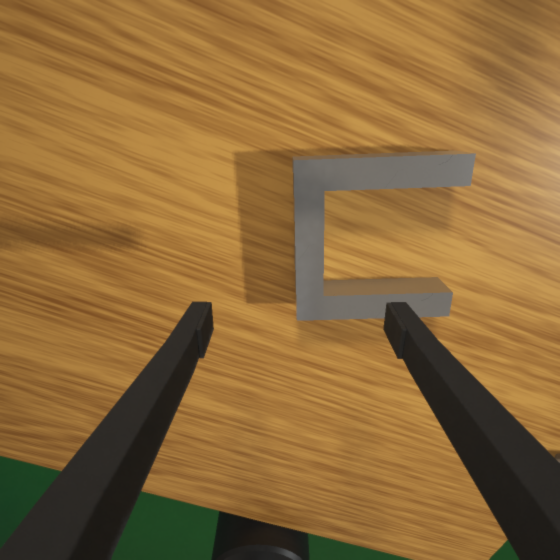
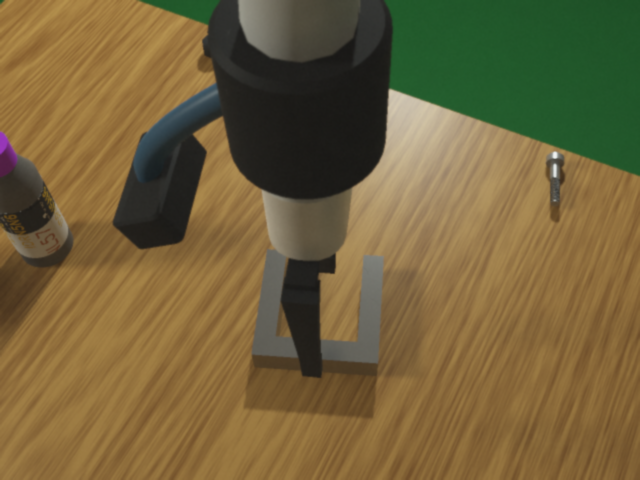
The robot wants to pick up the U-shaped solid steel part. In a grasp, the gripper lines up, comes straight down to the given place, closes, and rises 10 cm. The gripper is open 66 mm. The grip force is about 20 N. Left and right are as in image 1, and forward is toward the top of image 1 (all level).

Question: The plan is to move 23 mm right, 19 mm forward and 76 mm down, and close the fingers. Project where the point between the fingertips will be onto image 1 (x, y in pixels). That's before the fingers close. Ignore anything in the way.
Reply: (335, 219)

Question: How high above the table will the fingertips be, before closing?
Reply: 12 mm

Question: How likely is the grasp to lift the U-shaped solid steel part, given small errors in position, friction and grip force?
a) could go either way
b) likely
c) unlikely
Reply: a

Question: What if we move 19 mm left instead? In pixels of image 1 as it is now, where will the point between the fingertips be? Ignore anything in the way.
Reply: (248, 315)

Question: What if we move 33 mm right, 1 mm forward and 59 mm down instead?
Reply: (356, 260)
